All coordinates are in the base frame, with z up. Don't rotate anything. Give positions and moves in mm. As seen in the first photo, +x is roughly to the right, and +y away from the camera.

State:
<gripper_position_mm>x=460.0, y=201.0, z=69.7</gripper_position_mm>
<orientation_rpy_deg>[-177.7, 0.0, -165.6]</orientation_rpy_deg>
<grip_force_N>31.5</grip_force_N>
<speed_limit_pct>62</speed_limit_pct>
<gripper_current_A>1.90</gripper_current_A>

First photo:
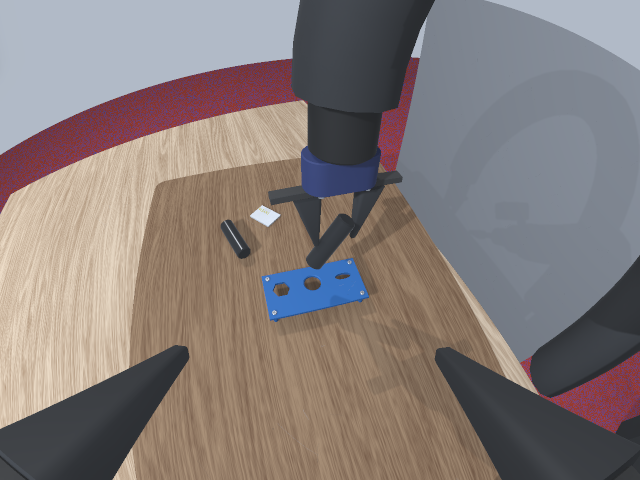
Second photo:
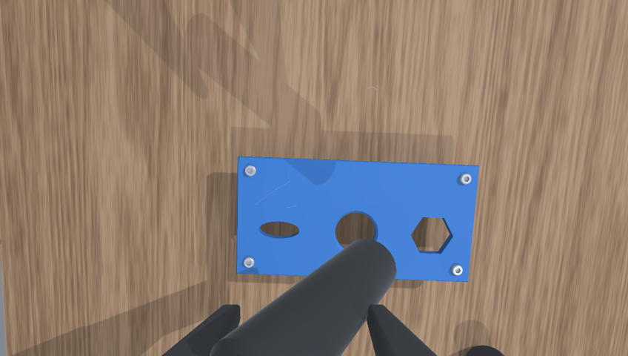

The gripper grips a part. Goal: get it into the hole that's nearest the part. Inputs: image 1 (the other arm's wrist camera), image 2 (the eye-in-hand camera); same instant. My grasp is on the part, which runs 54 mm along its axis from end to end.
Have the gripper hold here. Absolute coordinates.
x=460.0, y=201.0, z=69.7
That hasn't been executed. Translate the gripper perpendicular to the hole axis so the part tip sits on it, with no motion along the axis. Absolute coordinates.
x=460.0, y=201.1, z=69.7
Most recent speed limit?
62%
